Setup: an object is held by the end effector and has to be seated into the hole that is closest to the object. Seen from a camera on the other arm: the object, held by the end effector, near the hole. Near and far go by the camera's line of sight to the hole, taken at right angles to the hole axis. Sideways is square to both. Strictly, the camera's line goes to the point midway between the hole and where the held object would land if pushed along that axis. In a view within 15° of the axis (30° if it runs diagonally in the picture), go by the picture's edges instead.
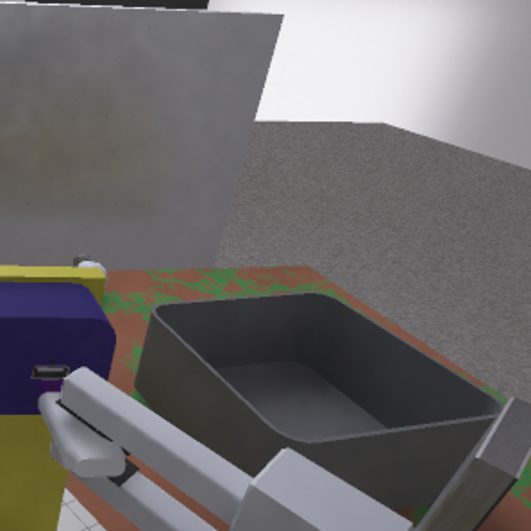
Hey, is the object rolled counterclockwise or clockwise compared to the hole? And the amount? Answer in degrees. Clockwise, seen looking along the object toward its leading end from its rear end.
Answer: counterclockwise, 2 deg
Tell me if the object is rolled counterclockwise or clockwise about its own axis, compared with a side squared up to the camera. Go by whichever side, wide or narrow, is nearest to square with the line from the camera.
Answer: clockwise
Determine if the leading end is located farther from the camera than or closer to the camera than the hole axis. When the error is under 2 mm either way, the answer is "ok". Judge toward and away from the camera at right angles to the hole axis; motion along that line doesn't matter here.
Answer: ok
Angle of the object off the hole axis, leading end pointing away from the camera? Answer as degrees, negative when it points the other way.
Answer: 9
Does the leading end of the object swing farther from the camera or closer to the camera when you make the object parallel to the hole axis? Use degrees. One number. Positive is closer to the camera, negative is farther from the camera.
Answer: 9
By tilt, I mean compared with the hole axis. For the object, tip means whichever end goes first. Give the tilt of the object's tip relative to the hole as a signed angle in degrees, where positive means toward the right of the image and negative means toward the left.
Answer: -4°
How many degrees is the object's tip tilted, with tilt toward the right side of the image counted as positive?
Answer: -4°
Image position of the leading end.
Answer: [55, 384]
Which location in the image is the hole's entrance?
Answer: [50, 372]
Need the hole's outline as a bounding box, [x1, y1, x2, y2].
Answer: [32, 366, 68, 378]
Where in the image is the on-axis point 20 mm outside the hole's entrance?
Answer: [64, 407]
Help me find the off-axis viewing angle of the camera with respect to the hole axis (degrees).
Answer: 39 deg
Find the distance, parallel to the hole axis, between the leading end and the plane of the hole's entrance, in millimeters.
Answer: 6.1 mm
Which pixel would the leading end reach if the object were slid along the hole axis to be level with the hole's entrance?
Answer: [51, 374]
